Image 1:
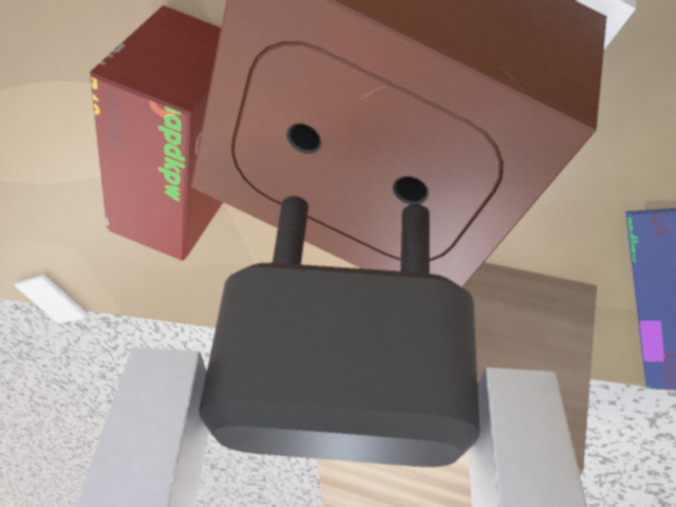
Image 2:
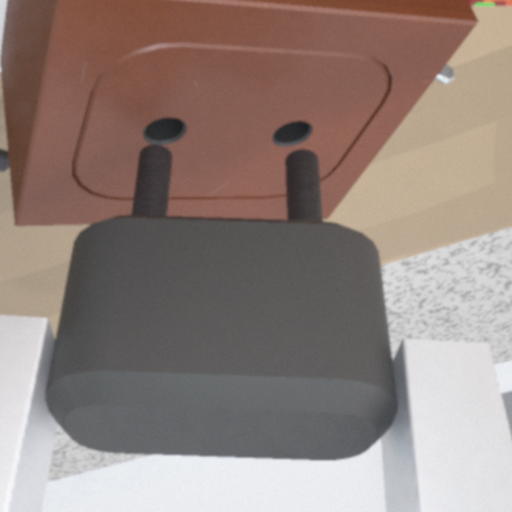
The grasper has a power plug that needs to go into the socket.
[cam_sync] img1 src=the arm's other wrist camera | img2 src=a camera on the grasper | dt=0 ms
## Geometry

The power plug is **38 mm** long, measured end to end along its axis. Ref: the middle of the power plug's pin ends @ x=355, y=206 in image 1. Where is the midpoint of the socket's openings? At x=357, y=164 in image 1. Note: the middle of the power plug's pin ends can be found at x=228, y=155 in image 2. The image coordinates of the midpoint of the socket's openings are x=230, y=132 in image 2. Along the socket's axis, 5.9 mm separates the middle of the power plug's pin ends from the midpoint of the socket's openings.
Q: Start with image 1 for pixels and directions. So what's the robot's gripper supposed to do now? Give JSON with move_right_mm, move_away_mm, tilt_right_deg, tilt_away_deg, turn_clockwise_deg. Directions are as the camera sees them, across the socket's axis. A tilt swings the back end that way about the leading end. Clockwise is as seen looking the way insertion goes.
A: {"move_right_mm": -2.5, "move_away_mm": -2.7, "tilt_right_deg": -16, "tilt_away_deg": -5, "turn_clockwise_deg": 16}
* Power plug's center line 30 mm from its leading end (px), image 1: x=341, y=386
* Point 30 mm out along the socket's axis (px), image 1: x=289, y=305
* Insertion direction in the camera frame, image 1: [0.31, -0.70, 0.64]
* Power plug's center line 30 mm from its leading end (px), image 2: x=222, y=361
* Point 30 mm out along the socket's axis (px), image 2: x=285, y=333
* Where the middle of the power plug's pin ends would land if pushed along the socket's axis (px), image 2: x=219, y=120
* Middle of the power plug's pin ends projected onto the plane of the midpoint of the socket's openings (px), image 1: x=366, y=182
